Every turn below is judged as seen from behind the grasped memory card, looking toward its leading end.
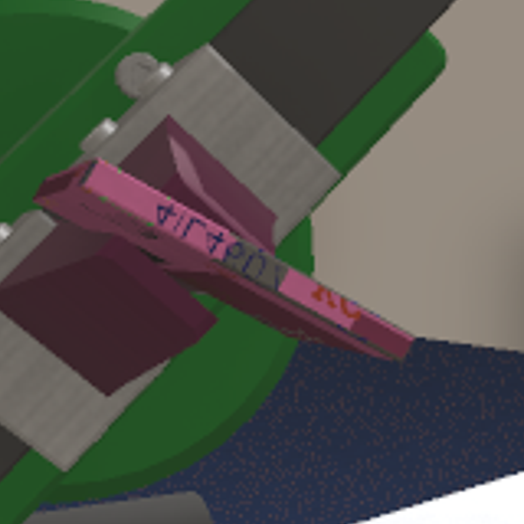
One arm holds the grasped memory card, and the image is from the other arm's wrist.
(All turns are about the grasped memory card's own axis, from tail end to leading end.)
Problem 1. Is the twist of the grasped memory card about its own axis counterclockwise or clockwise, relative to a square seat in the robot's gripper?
clockwise
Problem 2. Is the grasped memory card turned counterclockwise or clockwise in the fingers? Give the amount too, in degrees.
clockwise, 14°
